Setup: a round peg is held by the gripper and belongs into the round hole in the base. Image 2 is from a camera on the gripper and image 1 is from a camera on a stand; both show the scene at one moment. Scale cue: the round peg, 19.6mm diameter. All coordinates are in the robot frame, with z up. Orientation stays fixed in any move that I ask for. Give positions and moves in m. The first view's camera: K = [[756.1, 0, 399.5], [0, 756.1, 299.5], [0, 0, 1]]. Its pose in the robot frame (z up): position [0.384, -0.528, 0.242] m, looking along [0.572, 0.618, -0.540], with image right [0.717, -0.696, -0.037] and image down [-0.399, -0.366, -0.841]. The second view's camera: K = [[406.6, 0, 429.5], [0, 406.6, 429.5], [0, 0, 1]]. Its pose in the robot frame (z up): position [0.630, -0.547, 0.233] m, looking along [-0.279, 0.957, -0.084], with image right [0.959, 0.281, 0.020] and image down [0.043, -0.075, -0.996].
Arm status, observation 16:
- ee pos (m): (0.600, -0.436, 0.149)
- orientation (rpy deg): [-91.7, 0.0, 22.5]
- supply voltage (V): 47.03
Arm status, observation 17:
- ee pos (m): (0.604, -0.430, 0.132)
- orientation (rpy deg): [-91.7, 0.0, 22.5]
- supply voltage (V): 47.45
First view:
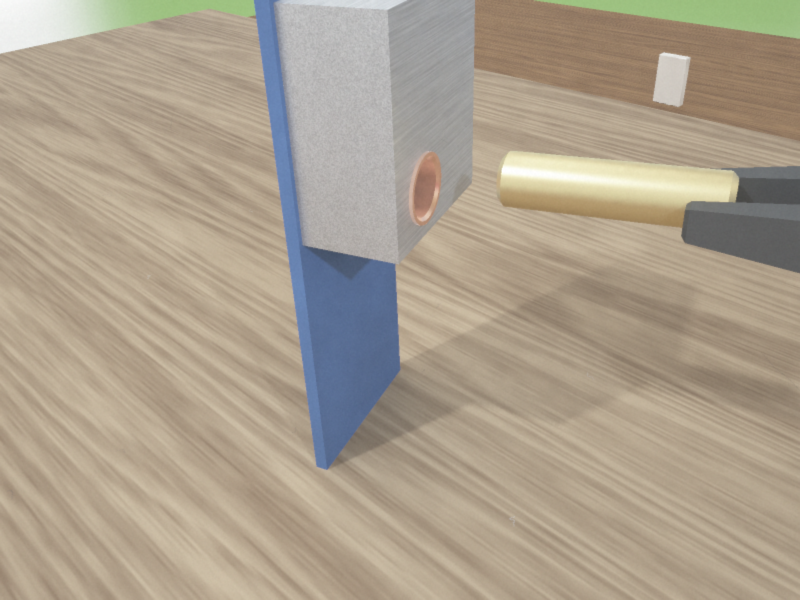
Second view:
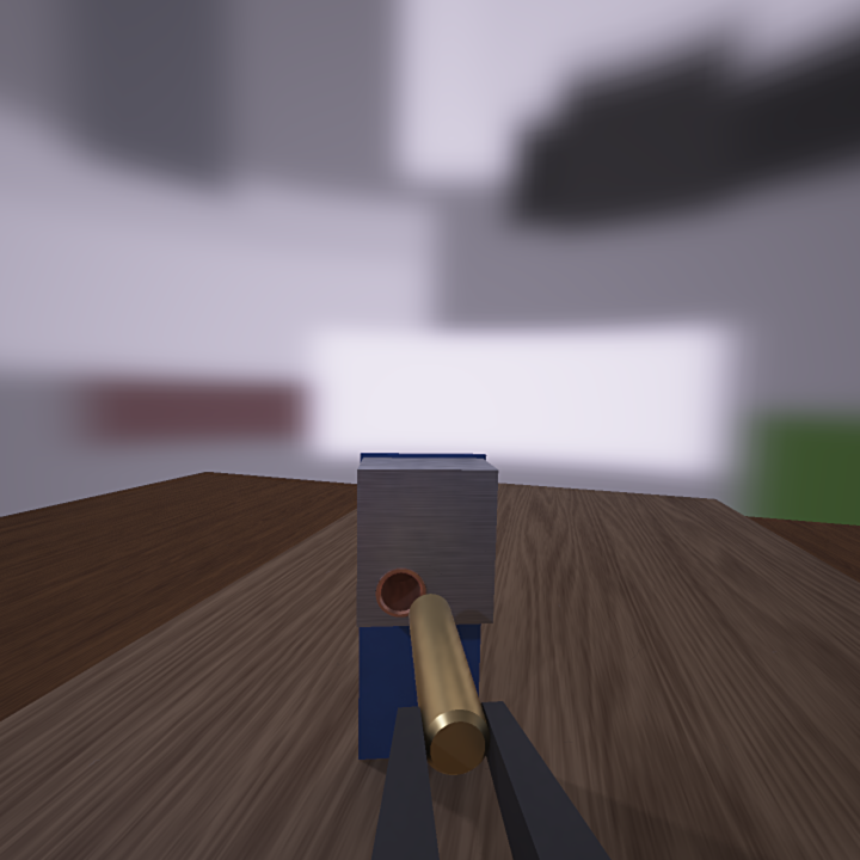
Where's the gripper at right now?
(0.604, -0.430, 0.132)

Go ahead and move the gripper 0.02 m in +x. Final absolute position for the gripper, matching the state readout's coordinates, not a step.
(0.624, -0.430, 0.132)

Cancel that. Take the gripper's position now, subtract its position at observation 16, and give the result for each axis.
(0.004, 0.006, -0.017)
